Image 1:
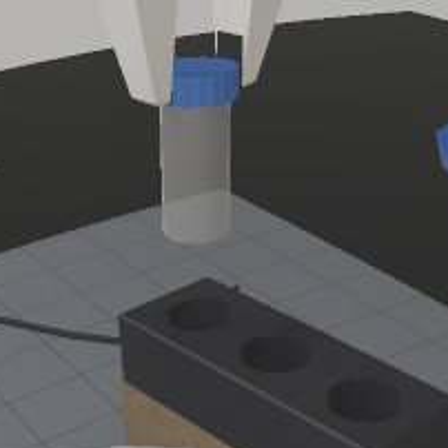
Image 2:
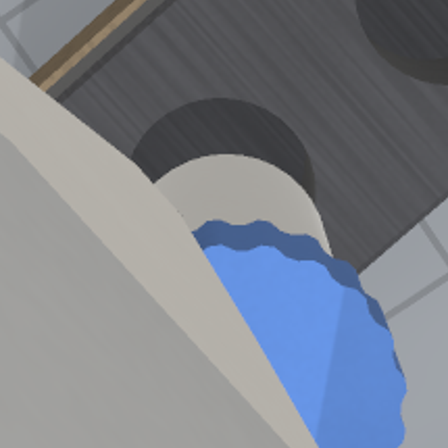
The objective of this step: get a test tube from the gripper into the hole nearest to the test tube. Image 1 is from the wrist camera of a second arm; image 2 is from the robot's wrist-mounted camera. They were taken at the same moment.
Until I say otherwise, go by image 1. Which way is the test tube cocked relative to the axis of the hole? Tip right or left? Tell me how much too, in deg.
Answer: 0°

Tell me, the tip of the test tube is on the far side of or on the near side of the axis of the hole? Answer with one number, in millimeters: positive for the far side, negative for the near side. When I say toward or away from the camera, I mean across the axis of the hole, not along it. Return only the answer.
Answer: -0.3
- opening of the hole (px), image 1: (199, 314)
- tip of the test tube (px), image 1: (196, 232)
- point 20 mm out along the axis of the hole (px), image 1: (198, 262)
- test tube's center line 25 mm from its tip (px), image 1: (195, 162)
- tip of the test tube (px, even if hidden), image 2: (226, 251)
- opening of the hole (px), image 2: (219, 193)
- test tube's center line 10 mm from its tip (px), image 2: (227, 272)
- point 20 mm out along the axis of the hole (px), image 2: (222, 226)
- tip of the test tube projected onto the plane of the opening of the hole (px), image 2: (222, 195)
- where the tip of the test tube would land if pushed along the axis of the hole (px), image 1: (198, 314)
